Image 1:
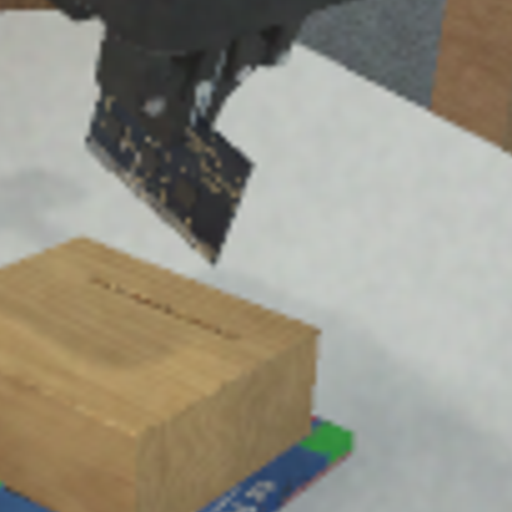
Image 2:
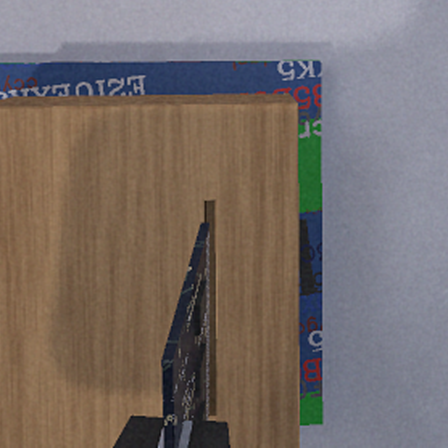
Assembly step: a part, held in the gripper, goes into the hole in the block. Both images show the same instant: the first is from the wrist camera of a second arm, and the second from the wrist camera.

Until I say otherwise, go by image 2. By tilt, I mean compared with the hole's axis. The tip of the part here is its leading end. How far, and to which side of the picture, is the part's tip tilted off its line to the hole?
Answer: 4° to the right
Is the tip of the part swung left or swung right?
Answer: It's swung right.
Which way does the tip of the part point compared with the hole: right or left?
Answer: Right
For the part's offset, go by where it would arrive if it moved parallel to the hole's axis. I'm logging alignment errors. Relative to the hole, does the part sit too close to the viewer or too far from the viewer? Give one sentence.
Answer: It sits too close to the viewer.
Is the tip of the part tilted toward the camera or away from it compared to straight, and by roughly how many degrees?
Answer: Toward the camera, 22°
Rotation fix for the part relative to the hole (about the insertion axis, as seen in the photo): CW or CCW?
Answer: CCW
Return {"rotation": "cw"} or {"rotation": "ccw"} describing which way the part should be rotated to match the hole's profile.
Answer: {"rotation": "ccw"}
